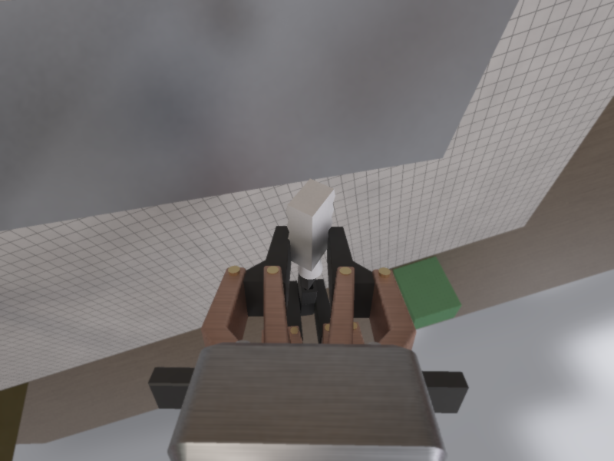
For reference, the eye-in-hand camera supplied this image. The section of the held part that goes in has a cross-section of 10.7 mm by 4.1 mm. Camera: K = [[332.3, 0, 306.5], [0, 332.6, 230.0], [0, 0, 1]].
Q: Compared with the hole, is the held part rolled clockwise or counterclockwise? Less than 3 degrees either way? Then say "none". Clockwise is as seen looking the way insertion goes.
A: Clockwise

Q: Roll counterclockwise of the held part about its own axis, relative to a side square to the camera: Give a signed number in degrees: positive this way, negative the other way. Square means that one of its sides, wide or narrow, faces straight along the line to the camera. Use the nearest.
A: -30

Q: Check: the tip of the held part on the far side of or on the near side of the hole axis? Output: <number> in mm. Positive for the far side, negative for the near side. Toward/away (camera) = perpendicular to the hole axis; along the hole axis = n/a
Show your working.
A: Leading end at [309, 281], hole at [307, 280]
Gap along the axis ≈ 9.3 mm
Pushed straight in, it lands at [309, 289]
Its miss has a component of 8.3 px to the near side
Scale that way ≈ 1.46 px/mm
Offset = 8.3 / 1.46 = 5.7 mm
Answer: -5.7

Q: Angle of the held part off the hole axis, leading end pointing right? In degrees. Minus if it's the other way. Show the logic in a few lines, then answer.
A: Leading end at [309, 281]
50 mm back along its center line: [310, 229]
If it were straight, that would be at [315, 230]
The difference has a component of 5.0 px left
At about 2.15 px/mm, that's 5.0 / 2.15 = 2.3 mm
Its rear end leans asin(2.3 / 50) = 3° that way, so its leading end points right
Answer: 3

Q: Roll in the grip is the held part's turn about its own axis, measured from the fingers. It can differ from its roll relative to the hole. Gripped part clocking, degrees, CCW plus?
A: -31°

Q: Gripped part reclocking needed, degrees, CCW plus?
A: +31°

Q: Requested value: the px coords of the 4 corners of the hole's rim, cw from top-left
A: [301, 272], [310, 271], [313, 288], [304, 290]

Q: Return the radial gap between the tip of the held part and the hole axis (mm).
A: 5.8
